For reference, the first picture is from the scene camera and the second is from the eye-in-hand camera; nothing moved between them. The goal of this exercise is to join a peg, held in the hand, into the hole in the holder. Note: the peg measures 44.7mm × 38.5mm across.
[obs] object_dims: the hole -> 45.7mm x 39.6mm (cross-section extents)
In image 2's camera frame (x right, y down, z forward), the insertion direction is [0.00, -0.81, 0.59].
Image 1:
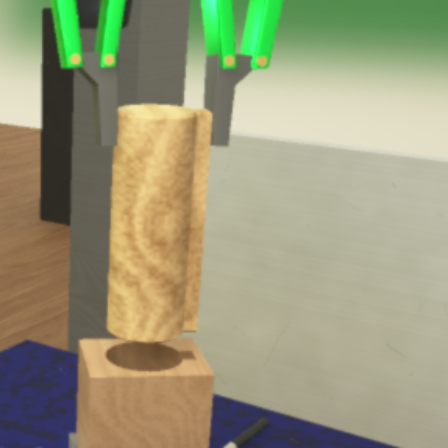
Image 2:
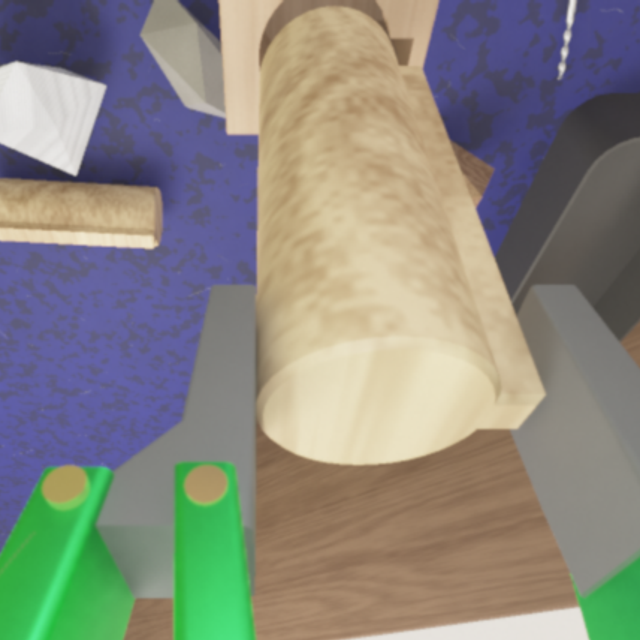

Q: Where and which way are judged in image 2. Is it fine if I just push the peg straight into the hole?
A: Yes. It's lined up and straight, so guide it straight in.
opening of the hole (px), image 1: (144, 356)
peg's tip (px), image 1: (145, 330)
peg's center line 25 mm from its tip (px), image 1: (147, 282)
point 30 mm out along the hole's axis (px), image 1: (147, 300)
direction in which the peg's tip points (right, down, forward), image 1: [-0.02, 0.94, 0.35]
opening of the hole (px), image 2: (323, 58)
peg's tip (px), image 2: (326, 81)
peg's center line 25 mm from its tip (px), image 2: (333, 129)
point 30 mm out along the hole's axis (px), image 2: (331, 110)
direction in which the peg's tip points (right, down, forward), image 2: [0.00, -0.81, 0.59]
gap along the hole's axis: 14.2 mm
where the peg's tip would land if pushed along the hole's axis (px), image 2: (323, 58)
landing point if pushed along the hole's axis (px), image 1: (143, 356)
